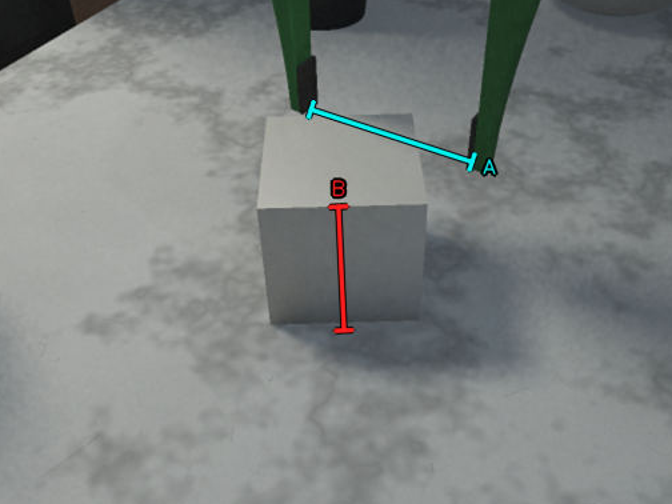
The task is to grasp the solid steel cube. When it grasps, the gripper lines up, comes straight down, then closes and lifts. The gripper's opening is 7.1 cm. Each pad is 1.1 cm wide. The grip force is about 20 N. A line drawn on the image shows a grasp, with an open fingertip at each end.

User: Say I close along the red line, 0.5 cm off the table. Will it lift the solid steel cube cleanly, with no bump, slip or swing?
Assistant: Yes.
